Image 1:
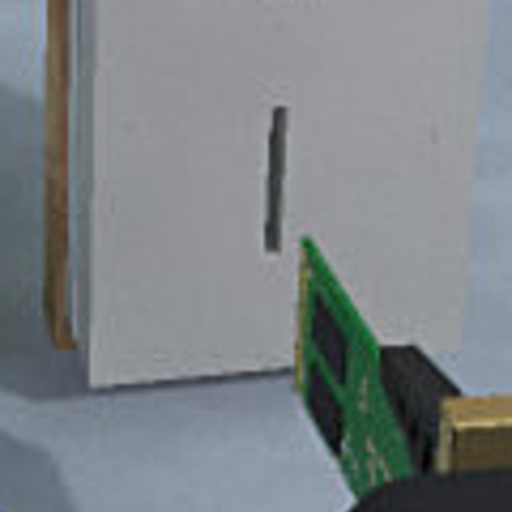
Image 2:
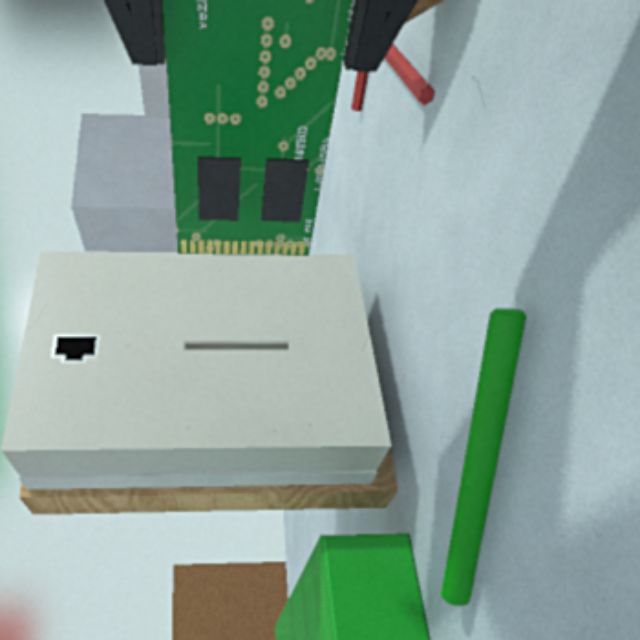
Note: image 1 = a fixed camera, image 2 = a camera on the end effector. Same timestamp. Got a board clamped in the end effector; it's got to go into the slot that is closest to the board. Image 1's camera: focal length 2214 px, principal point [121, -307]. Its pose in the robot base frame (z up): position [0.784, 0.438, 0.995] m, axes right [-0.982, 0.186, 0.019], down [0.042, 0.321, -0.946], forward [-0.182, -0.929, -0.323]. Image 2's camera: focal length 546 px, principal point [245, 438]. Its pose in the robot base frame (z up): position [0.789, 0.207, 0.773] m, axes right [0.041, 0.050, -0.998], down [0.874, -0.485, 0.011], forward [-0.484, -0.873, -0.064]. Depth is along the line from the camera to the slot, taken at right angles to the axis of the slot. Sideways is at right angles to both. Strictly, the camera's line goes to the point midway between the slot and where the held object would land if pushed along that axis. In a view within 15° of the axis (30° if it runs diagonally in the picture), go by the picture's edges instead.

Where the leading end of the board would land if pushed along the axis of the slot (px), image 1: [243, 184]
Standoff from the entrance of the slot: 43.3 mm
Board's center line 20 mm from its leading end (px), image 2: [248, 173]
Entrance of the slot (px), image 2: [237, 345]
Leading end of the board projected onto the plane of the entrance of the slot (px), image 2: [237, 362]
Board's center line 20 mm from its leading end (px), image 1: [341, 380]
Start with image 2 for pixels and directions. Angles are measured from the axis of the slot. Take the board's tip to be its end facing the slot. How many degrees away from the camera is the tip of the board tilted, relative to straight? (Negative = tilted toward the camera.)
-5.0°
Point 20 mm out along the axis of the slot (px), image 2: [240, 301]
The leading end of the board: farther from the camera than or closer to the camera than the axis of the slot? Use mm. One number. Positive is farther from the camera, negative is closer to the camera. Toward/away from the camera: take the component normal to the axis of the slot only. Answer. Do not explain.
-6.5
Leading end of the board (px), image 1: [300, 312]
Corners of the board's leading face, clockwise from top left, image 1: [300, 236], [309, 235], [300, 386], [292, 388]
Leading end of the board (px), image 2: [243, 253]
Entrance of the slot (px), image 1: [275, 183]
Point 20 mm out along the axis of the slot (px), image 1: [301, 239]
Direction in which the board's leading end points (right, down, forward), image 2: [-0.05, 0.56, 0.83]
